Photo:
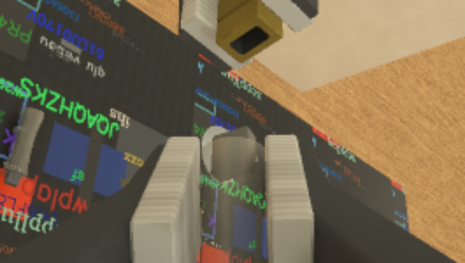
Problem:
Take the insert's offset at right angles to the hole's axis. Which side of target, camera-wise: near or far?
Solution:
Far.
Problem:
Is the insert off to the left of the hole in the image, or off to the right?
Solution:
It's off to the left.
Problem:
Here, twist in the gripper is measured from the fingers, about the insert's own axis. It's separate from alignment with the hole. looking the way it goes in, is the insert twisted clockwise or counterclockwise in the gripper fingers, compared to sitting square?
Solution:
counterclockwise
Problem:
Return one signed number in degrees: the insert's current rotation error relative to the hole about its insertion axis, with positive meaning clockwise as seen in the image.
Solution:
17
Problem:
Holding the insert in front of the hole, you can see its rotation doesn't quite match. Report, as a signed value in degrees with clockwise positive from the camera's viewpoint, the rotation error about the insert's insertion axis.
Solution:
+17 degrees
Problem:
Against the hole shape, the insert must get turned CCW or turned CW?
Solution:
CCW
